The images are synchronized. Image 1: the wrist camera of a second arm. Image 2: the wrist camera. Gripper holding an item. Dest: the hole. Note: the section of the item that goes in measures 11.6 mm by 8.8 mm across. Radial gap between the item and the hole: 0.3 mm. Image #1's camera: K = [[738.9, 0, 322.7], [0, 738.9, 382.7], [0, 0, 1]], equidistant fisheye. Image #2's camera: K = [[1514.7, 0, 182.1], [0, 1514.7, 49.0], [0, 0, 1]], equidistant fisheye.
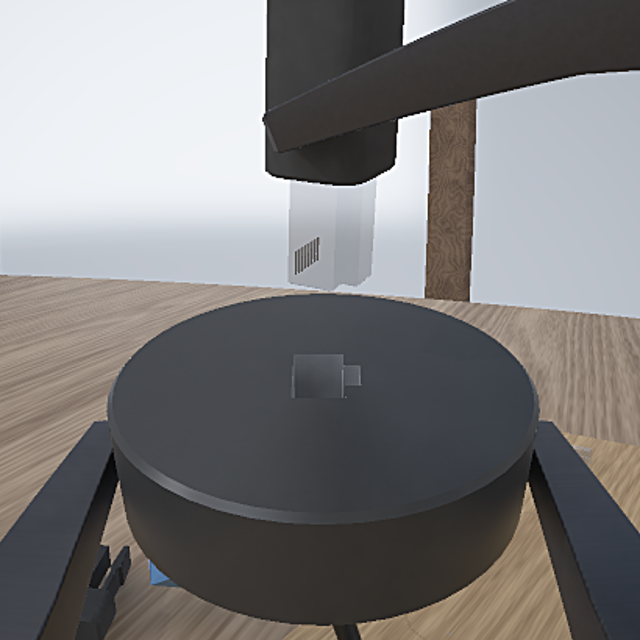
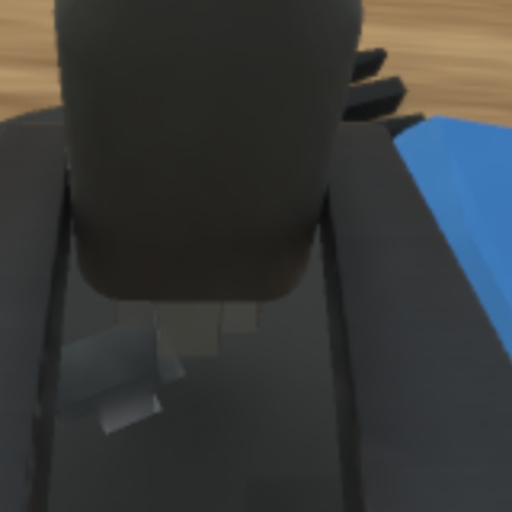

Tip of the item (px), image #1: (328, 274)
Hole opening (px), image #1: (318, 375)
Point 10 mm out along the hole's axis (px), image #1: (318, 309)
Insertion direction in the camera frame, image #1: [0.00, 0.87, 0.50]
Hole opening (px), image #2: (108, 367)
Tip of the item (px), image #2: (187, 296)
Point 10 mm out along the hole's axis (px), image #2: (102, 325)
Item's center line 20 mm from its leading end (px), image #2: (194, 190)
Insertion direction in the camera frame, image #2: [0.01, 0.55, 0.84]
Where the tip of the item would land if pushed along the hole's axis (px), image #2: (188, 349)
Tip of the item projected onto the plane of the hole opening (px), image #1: (327, 350)
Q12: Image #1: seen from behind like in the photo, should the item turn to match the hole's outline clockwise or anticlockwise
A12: anticlockwise
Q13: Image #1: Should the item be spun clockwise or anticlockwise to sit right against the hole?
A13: anticlockwise
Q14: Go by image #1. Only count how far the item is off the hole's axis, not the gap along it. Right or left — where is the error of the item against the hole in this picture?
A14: Right
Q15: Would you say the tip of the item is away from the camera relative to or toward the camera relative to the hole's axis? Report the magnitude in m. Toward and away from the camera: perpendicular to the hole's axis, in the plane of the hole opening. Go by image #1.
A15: 0.0074 m away
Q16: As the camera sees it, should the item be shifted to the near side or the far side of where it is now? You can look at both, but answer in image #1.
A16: the near side
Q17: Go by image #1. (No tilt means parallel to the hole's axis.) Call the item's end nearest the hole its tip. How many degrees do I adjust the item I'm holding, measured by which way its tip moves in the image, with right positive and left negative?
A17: 2°
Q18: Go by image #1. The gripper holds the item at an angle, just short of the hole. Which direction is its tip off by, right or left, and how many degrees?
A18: Left, 2 degrees
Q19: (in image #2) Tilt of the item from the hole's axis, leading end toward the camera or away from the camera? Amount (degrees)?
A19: 1 degree away
